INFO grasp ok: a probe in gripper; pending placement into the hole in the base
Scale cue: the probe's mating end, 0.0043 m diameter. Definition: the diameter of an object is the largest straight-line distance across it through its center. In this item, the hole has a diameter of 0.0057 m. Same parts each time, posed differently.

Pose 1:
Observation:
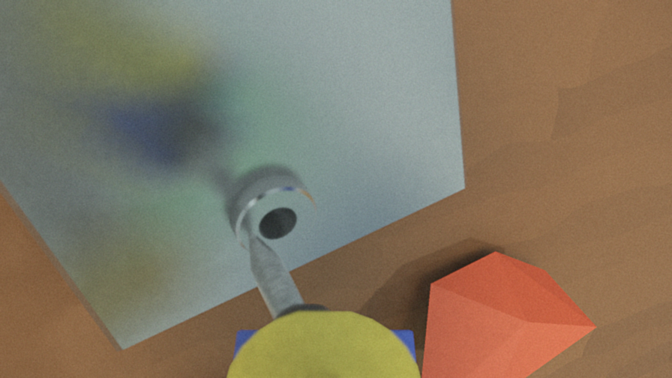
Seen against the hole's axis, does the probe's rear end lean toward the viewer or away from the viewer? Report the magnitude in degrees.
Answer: Away, 2°
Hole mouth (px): (277, 223)

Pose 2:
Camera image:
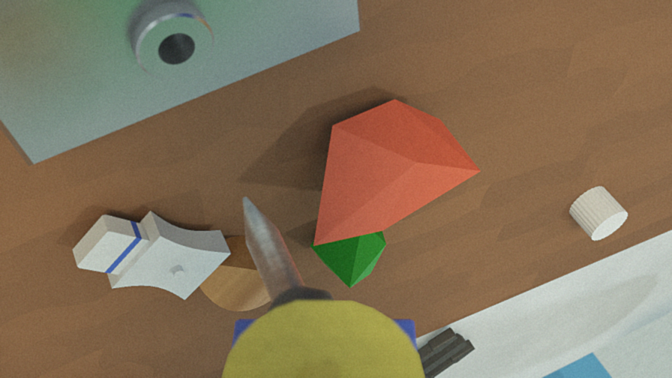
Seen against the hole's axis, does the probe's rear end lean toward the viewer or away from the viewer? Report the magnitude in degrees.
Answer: Away, 2°
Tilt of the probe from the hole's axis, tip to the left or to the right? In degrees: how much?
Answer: Right, 2°
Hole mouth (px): (176, 49)
